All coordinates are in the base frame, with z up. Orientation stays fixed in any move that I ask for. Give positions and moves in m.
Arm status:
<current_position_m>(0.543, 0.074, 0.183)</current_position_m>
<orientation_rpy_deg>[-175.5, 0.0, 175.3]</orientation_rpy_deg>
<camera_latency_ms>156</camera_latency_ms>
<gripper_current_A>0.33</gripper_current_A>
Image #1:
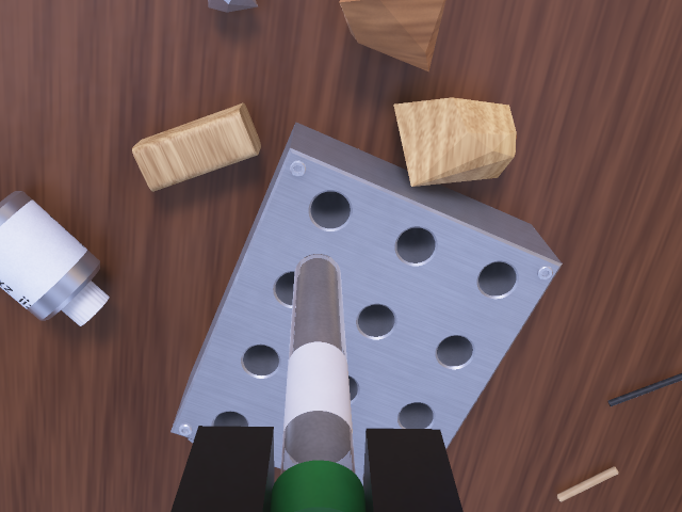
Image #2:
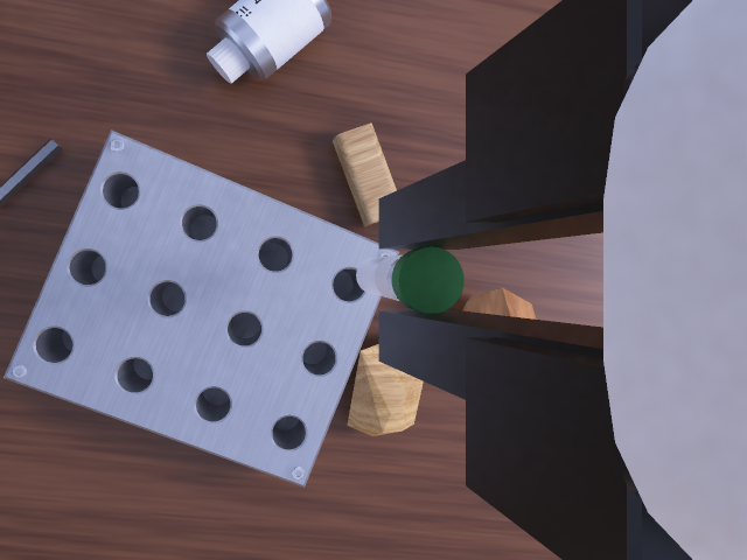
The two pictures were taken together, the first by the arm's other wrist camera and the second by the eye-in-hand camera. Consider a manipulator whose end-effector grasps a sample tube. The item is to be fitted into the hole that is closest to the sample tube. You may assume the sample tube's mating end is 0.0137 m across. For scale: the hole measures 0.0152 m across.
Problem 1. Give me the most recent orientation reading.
[-175.5, 0.0, 175.3]

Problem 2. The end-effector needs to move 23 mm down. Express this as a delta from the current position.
(0.000, 0.000, -0.023)
